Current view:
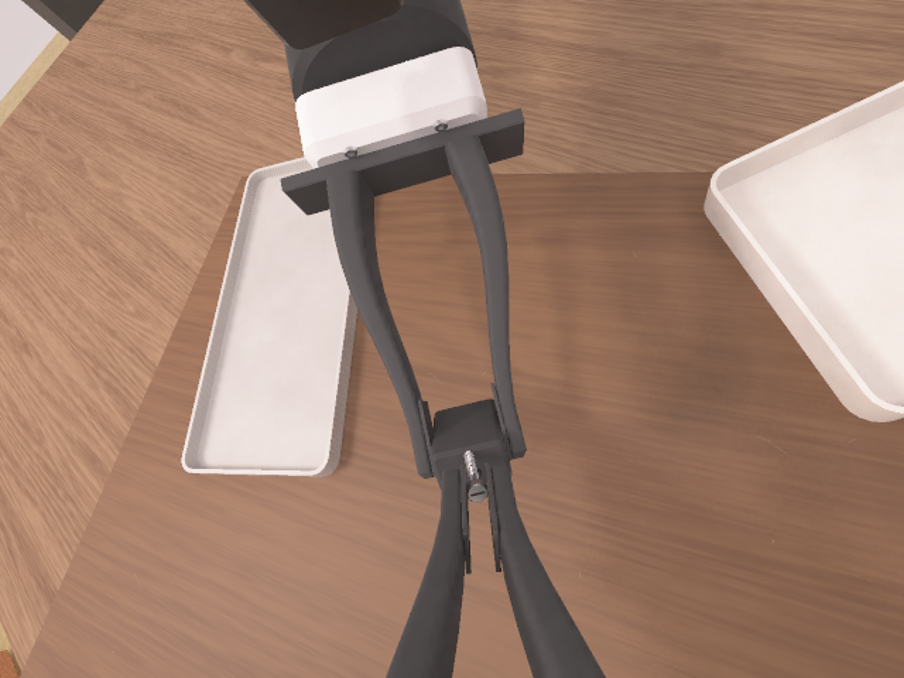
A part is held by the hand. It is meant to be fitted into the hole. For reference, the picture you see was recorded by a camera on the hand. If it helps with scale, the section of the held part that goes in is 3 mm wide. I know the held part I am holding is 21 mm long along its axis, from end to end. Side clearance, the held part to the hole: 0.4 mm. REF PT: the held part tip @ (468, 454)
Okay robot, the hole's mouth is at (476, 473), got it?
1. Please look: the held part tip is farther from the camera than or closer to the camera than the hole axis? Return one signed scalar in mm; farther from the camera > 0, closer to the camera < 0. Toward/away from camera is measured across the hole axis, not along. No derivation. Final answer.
-7.3
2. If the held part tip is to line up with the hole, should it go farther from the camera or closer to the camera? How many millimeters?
7.3 mm farther
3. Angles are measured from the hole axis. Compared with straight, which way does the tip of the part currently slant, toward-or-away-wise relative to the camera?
Away from the camera
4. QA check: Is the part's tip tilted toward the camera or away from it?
The tip is tilted 4° away from the camera.
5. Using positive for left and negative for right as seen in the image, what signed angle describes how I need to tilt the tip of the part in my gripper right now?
-5°
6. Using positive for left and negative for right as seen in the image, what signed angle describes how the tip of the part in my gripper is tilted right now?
5°
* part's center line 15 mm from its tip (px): (474, 481)
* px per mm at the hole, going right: 3.1
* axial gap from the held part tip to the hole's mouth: 0.3 mm
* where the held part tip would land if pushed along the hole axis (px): (468, 454)
